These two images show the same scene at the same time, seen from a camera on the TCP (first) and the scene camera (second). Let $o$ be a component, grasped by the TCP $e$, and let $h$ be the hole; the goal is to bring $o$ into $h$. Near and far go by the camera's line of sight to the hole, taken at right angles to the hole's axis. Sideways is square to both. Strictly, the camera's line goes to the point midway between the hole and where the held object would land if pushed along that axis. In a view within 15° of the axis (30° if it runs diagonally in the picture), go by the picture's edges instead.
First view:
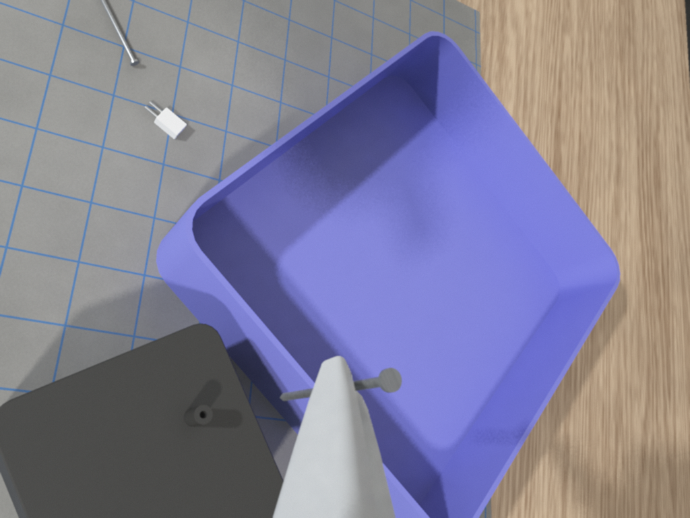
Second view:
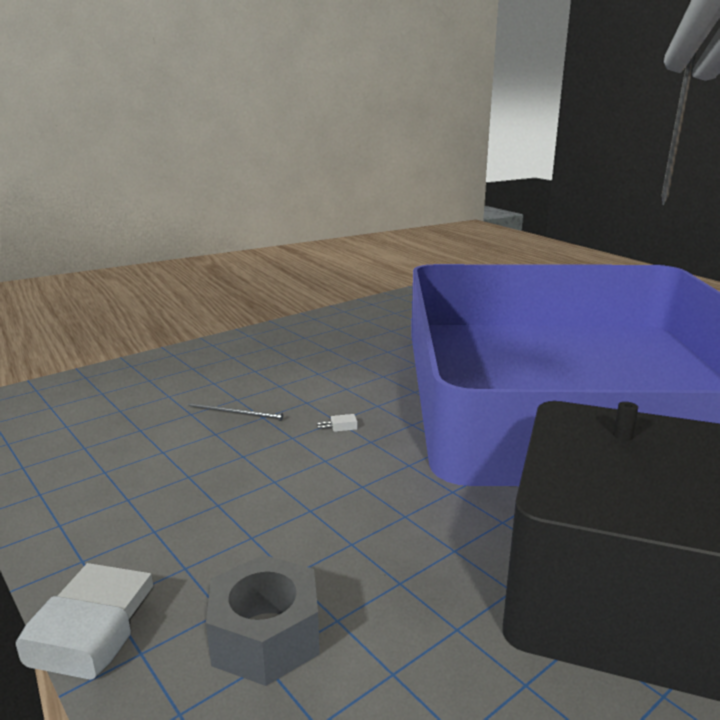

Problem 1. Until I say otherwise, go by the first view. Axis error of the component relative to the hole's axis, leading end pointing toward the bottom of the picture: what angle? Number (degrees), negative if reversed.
-1

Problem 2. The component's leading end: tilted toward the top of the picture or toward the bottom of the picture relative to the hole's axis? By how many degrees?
1° up

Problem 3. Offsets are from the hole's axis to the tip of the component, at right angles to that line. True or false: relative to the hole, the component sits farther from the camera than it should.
False

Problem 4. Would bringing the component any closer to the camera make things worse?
Yes

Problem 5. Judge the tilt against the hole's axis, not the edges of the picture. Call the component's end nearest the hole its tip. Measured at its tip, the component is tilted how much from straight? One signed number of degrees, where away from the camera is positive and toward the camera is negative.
+4°

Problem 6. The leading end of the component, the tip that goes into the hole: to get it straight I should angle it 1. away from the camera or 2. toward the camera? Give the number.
2

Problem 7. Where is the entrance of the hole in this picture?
(203, 414)

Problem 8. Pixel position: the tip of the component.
(280, 397)

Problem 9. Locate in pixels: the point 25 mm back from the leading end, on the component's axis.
(322, 390)

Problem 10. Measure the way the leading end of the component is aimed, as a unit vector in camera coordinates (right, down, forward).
[-0.44, 0.24, 0.86]

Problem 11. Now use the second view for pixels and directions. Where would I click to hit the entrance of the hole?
(628, 405)

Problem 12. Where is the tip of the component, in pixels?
(663, 205)

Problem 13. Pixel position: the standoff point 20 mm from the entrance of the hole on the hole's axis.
(638, 349)

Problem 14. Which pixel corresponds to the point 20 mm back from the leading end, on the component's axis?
(676, 133)

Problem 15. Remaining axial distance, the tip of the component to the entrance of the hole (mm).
66 mm

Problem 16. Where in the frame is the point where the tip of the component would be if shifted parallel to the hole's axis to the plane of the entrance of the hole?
(628, 408)

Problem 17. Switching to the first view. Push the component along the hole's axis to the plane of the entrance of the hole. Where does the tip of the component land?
(198, 416)
